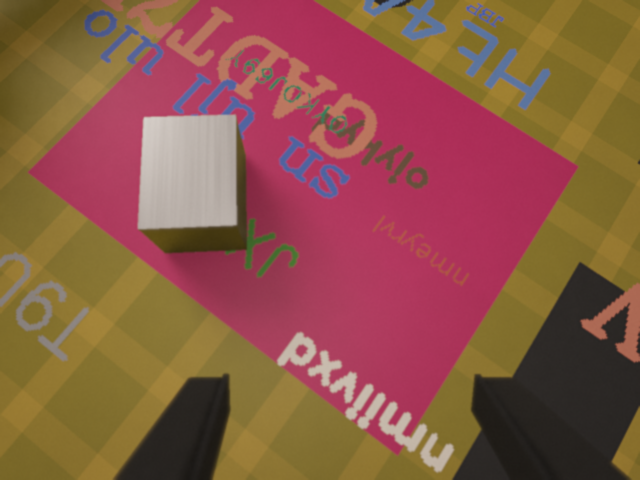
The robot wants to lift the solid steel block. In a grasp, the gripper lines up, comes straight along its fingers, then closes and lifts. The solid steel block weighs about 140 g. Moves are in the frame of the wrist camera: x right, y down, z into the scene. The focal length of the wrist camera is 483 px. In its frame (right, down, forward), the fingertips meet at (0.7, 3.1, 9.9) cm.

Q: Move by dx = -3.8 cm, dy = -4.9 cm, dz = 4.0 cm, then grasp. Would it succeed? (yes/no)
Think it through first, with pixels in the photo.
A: Open fingertips: (123, 176) and (296, 178)
Their height above the table: 0.7 cm
Way in: clear.
The fingers overlap it by 2.1 cm from their tips.
Width at the pads: 2.4 cm
Once gripped, the pads press on it head-on.
Weight: about 140 g
Center of mass: (198, 187)
The pads can hold that.
Answer: yes
